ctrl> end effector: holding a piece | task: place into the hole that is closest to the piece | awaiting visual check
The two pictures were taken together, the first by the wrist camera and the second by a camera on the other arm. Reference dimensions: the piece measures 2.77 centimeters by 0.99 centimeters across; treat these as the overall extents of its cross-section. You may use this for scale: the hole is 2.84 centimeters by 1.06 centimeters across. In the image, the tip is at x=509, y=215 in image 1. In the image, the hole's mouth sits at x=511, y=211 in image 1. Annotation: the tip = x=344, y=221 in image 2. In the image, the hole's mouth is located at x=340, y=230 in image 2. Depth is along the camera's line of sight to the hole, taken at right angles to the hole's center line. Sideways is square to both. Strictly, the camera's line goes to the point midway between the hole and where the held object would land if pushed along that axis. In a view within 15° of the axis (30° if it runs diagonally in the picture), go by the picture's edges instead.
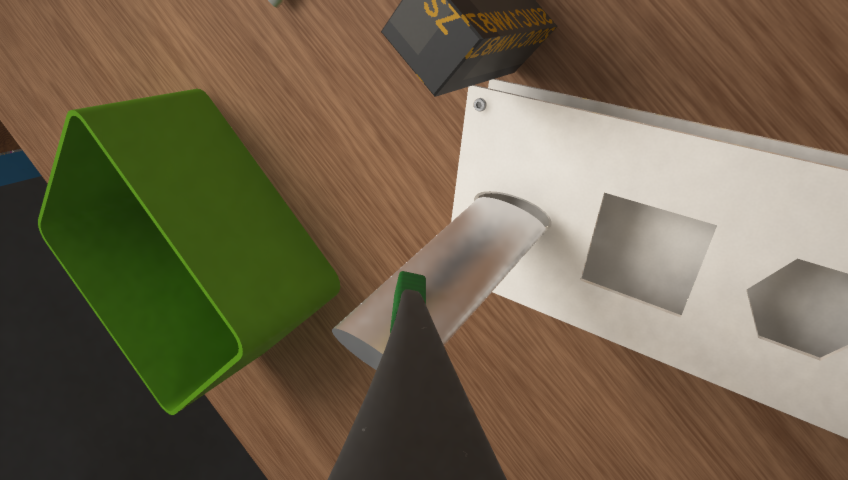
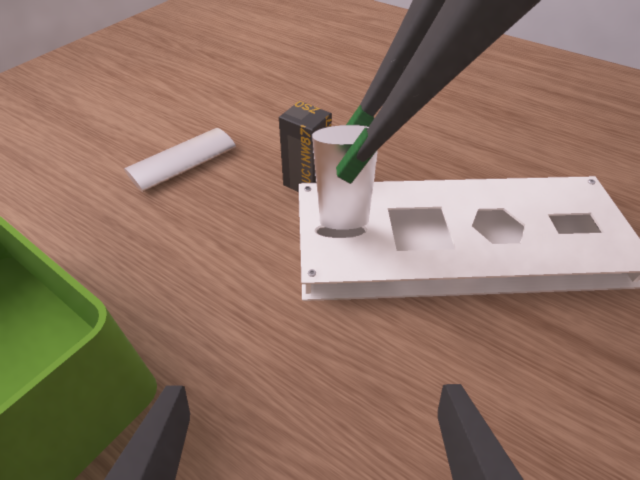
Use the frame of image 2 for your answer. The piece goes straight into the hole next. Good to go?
No. Swing the piece's tail end 14 degrees to the far side, pivoting on its tip. Roll it 3 degrees counterclockwise, as seen from its tail end. Move the piece 2 mm left and 1 mm to the near side. Then guide it straight in.
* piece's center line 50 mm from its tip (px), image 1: x=422, y=302
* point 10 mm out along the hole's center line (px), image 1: x=499, y=221
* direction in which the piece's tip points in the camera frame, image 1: [0.60, -0.53, 0.59]
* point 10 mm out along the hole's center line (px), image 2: x=341, y=218
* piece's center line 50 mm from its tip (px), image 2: x=345, y=168
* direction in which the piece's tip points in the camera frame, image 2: [0.04, 0.45, 0.89]
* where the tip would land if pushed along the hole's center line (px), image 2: x=343, y=228
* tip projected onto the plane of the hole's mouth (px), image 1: x=516, y=210
